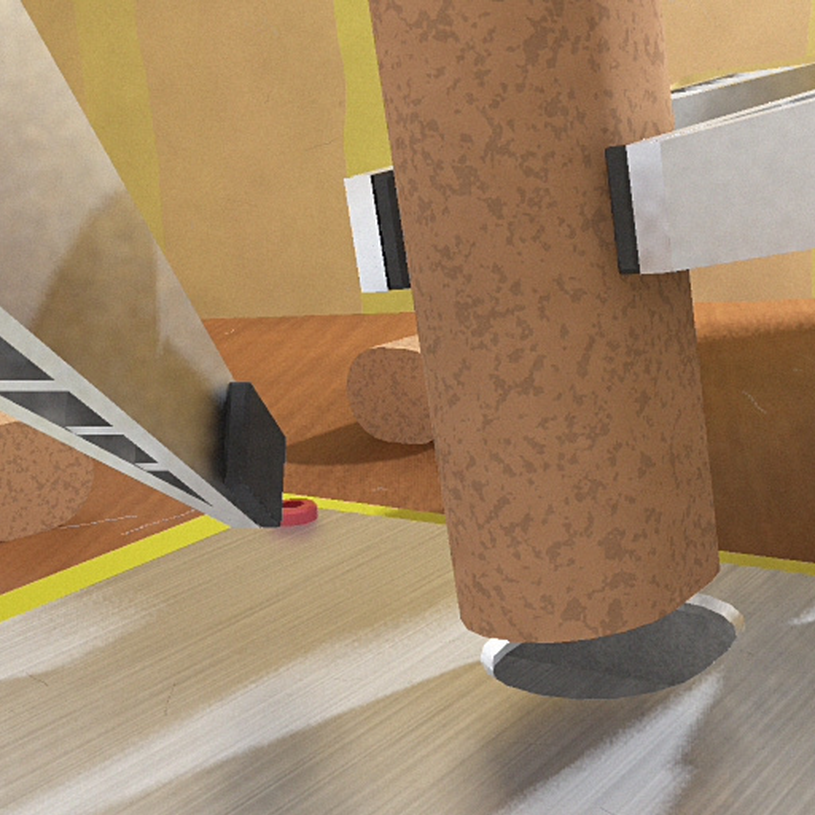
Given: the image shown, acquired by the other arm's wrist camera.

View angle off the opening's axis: 68°
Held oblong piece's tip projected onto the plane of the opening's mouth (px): x=596, y=670
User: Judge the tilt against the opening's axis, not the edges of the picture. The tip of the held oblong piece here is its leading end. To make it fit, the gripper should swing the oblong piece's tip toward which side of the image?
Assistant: Left
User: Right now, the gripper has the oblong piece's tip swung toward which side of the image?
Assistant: Right
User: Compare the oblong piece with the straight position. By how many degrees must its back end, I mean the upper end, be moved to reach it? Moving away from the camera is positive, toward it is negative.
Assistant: -2°
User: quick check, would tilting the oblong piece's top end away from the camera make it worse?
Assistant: yes
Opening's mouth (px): x=615, y=637
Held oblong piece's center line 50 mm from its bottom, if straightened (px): x=570, y=49
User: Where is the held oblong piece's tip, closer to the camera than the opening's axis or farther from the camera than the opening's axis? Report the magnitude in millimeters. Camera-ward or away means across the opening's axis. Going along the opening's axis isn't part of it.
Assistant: Closer, 8.3 mm
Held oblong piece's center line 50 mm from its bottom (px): x=525, y=53
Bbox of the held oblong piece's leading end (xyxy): [462, 544, 719, 642]
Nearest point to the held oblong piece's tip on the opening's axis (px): x=612, y=560
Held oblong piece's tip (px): x=593, y=588
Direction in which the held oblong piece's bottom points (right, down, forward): [0.12, 0.96, 0.23]
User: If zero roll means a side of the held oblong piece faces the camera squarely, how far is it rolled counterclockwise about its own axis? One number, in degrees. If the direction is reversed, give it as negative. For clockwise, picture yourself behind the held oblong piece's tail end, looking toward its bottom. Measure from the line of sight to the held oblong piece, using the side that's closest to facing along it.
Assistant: -31
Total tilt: 5°
